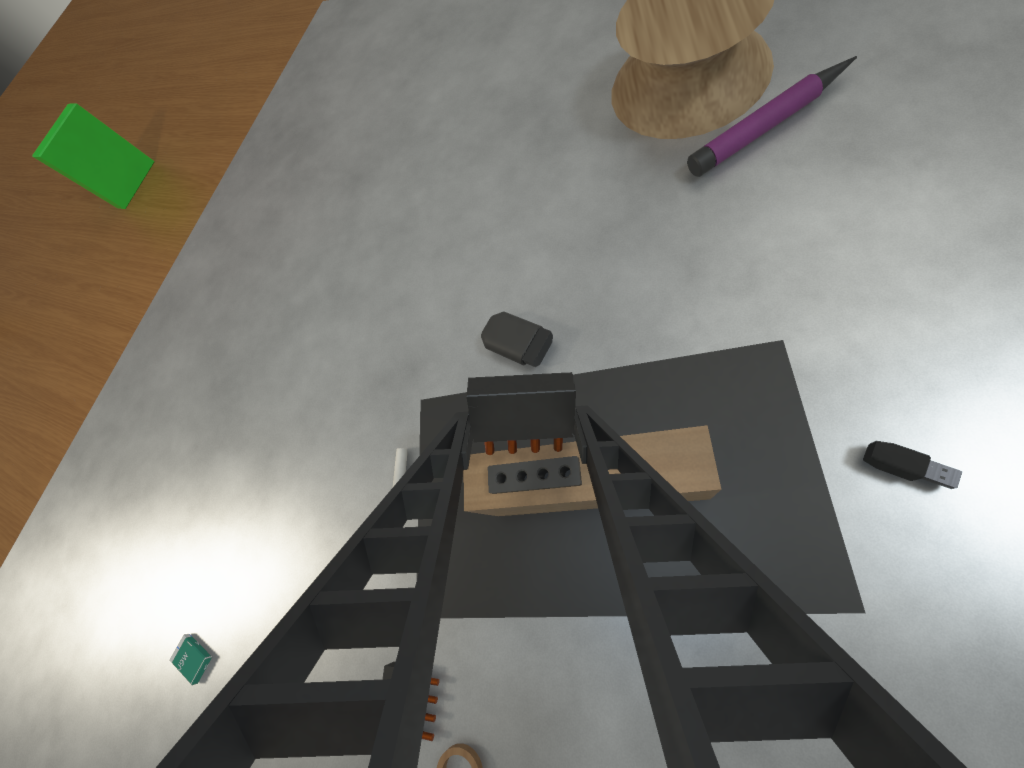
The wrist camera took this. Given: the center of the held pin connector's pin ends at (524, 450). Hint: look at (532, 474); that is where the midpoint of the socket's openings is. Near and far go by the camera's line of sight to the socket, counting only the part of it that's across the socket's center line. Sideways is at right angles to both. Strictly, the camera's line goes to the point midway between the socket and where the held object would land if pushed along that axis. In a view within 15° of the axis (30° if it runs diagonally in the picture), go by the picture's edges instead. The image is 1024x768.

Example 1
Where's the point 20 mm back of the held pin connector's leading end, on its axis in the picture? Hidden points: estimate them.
(521, 409)
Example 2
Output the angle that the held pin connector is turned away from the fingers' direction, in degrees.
73
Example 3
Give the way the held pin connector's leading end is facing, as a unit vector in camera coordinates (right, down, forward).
[0.05, 0.76, 0.65]
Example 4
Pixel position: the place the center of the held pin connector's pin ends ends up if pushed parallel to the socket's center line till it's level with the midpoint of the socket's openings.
(529, 453)
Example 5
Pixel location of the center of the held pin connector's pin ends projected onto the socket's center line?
(527, 472)
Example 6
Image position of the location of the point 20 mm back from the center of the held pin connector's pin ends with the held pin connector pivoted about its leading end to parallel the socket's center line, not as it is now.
(505, 438)
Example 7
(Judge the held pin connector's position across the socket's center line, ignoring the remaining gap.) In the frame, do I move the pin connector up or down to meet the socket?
down
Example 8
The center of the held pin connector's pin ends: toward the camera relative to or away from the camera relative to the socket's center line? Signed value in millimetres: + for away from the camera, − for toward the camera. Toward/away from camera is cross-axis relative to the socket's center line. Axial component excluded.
5
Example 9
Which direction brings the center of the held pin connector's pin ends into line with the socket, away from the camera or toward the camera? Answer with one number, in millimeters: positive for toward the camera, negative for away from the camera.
5
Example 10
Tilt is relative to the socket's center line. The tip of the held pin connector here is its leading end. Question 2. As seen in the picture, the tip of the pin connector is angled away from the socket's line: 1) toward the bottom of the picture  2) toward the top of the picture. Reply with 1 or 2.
1
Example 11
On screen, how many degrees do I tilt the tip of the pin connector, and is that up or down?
33°, up
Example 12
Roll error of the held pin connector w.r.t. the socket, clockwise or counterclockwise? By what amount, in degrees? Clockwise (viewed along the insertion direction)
4° counterclockwise
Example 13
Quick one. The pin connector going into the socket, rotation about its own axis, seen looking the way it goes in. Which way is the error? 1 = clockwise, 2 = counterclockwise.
2
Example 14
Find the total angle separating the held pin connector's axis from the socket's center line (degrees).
33
